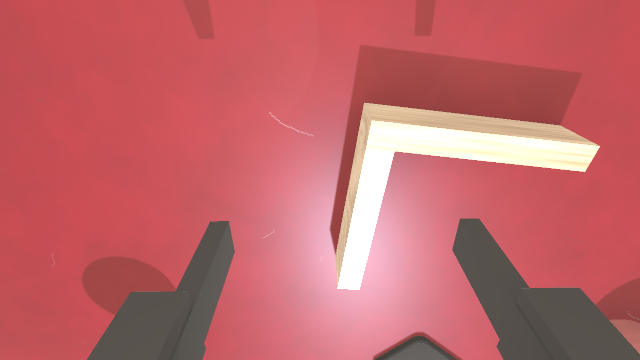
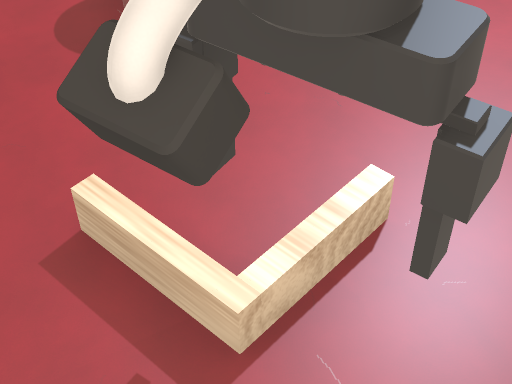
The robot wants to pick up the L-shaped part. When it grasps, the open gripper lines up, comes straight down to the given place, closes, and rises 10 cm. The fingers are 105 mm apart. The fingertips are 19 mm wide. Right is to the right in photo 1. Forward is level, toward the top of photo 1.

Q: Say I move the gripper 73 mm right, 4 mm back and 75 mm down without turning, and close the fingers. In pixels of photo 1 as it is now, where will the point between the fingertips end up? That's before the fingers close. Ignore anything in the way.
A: (443, 169)

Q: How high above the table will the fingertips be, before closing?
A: 12 mm

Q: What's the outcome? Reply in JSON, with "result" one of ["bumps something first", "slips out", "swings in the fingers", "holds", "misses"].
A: {"result": "bumps something first"}

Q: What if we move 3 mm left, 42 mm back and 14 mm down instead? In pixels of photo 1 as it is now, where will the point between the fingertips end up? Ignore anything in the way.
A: (334, 276)

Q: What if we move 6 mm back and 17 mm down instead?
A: (341, 223)

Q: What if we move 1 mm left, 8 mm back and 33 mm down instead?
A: (338, 210)

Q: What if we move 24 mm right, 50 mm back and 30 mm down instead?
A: (376, 267)
